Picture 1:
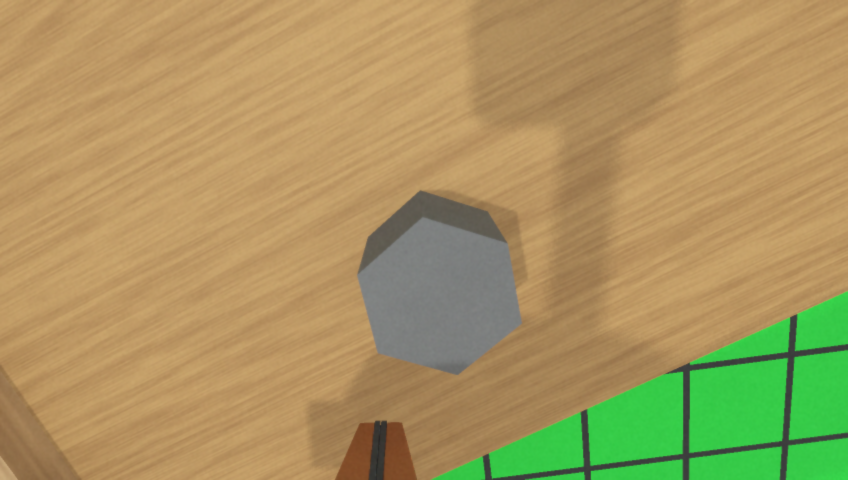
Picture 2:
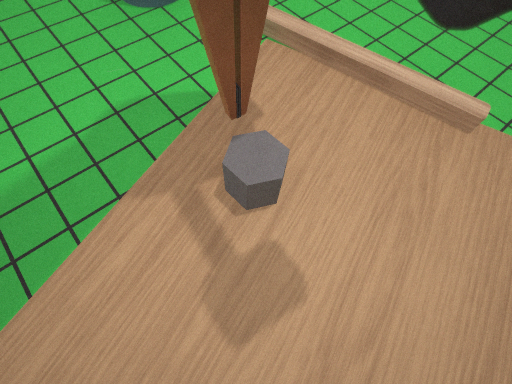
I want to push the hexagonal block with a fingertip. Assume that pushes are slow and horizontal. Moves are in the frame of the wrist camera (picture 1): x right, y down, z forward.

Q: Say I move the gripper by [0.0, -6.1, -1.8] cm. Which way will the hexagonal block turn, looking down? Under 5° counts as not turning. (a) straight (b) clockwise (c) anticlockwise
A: b
